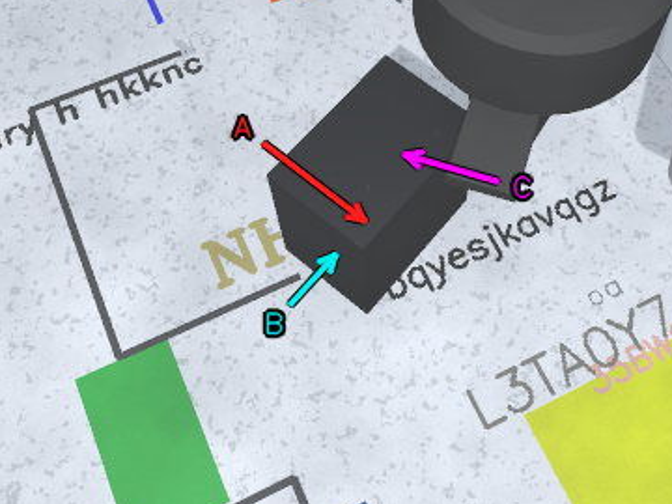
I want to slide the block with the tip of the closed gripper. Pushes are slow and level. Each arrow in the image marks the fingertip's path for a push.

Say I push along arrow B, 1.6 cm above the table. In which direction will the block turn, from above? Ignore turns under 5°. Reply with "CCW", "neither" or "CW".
neither
